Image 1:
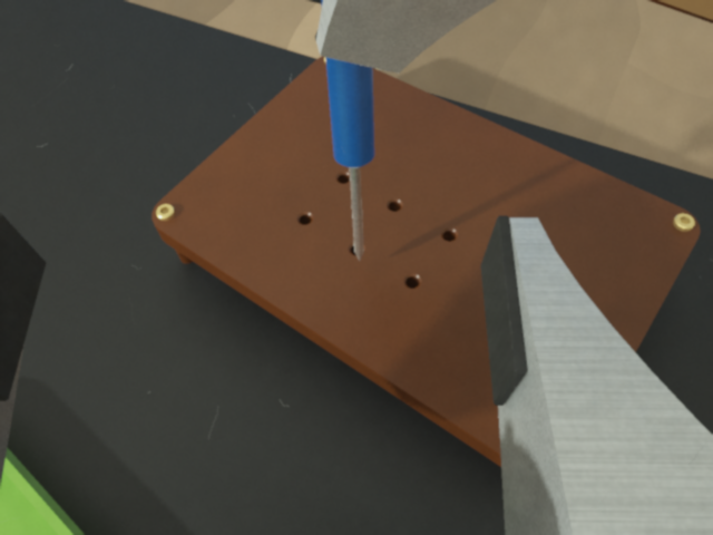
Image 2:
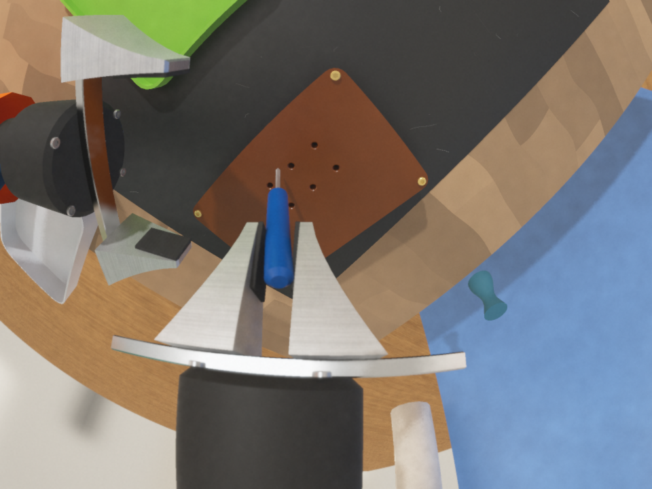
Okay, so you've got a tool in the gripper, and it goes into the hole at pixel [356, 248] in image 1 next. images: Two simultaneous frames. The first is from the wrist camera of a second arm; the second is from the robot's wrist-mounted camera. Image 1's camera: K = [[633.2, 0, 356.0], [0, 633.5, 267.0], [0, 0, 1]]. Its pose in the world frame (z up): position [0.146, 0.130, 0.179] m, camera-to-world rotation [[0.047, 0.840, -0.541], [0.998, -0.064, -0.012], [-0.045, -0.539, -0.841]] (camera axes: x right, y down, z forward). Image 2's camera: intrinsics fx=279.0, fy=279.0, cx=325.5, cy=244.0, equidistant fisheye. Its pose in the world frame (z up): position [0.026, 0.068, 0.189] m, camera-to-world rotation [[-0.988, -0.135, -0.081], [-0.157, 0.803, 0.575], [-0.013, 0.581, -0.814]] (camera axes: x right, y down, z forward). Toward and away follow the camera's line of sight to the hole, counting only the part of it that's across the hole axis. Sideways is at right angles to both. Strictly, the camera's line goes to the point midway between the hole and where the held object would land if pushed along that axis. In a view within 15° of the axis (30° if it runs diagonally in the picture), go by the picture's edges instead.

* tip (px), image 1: [359, 260]
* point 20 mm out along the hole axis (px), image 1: [353, 206]
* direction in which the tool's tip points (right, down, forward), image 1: [0.04, 0.67, 0.74]
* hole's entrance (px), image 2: [291, 166]
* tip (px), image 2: [278, 168]
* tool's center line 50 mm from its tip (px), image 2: [277, 209]
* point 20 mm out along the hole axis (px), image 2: [286, 178]
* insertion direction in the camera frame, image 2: [0.01, -0.58, 0.81]
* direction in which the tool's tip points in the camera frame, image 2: [-0.15, -0.61, 0.78]
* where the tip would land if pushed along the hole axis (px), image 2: [279, 165]
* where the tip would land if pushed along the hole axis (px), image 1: [360, 269]
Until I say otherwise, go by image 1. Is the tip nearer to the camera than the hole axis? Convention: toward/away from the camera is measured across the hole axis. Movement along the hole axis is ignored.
yes
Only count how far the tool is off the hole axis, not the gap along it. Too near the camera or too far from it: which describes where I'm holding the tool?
Too near the camera.
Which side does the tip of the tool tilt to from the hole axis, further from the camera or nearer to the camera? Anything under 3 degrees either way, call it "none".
nearer
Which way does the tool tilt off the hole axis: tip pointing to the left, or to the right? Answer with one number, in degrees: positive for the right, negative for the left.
-1
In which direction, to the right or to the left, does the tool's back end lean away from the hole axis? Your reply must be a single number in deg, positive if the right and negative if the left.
1
